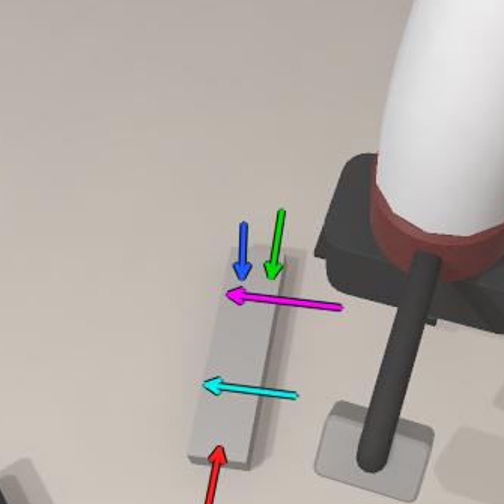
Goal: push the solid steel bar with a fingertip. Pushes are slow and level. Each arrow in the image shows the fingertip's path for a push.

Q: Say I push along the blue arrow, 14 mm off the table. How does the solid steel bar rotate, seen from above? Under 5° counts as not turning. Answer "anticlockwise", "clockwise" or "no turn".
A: no turn
